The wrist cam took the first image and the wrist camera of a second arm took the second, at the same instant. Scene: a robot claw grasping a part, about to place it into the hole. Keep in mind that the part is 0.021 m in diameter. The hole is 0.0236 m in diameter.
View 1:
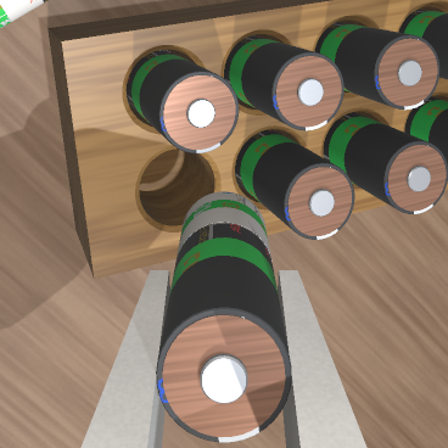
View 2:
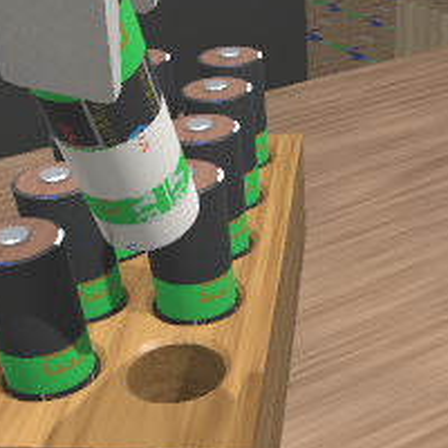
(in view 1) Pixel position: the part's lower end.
(223, 233)

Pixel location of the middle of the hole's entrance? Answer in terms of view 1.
(179, 188)

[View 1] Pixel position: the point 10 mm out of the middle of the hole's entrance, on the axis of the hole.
(188, 199)

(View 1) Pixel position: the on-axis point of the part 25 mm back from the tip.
(223, 269)

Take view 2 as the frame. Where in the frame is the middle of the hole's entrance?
(175, 367)

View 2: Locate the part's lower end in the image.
(150, 214)

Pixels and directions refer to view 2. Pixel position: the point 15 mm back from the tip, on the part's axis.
(126, 157)

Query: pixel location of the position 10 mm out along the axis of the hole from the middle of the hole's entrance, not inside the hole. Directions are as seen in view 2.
(169, 332)

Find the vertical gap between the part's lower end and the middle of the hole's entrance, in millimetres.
38.7

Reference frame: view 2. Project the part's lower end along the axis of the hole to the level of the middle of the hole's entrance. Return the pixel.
(175, 364)

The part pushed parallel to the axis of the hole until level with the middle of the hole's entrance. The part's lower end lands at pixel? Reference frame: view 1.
(182, 187)

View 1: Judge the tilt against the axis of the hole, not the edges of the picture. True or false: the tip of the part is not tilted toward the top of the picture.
True

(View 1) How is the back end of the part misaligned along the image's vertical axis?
Tilted up

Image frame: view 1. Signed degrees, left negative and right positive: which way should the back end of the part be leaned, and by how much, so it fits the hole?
+19°

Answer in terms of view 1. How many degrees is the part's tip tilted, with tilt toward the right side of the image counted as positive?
19°

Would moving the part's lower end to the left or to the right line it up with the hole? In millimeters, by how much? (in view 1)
1.1 mm left

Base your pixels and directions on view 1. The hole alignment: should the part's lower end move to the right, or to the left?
left
